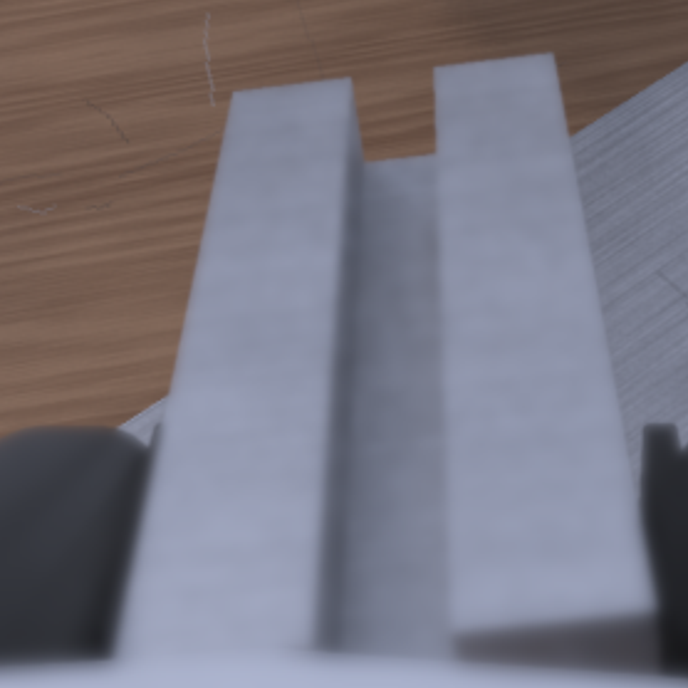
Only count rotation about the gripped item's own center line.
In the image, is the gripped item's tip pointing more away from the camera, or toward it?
Away
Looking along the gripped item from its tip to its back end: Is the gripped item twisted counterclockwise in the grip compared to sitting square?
No
